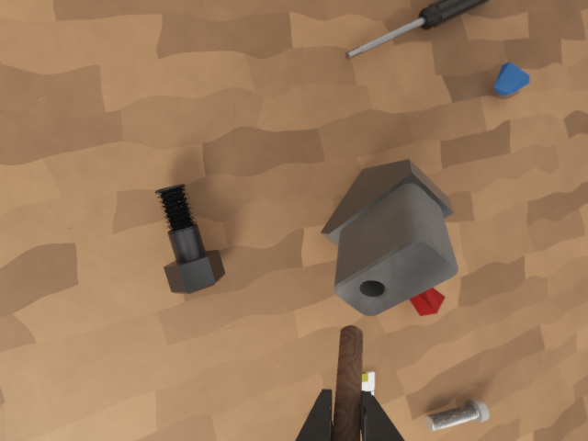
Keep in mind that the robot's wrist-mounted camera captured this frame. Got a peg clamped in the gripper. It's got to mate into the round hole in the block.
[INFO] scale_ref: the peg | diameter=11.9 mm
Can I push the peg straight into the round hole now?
Not yet. Tilt the peg's tail end 4° towards the camera, pivoting on its tip. Shift the peg 10 mm right and 28 mm towards the camera. Then push it straight in.
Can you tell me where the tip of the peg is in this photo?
(351, 329)
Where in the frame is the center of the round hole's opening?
(372, 290)
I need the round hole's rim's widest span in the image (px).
25 px
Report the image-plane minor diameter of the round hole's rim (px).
17 px
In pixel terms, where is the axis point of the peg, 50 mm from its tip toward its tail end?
(346, 436)
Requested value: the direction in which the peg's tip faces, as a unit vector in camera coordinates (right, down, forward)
[0.16, -0.65, 0.74]
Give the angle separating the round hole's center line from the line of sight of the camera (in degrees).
49°
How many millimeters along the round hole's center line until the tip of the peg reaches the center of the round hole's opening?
4 mm
